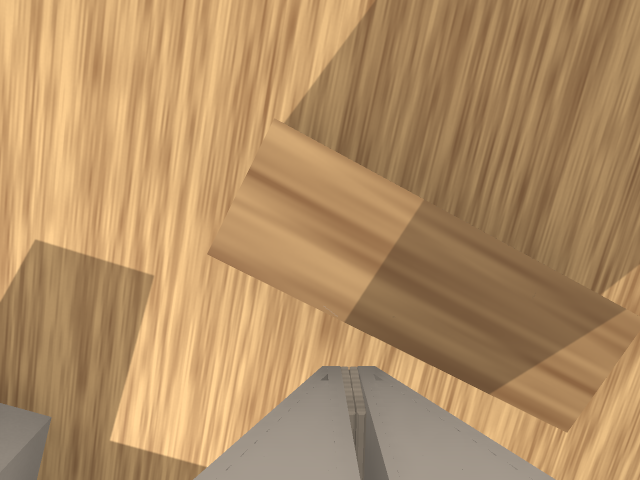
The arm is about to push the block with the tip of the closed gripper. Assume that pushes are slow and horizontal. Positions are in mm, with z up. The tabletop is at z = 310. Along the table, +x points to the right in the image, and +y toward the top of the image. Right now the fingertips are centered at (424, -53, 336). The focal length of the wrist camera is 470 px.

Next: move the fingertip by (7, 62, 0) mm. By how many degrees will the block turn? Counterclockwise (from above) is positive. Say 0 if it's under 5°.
-44

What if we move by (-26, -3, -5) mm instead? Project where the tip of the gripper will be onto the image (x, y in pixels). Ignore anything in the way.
(252, 398)

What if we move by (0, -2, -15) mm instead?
(344, 377)

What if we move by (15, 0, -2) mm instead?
(404, 393)

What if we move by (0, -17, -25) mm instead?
(341, 401)
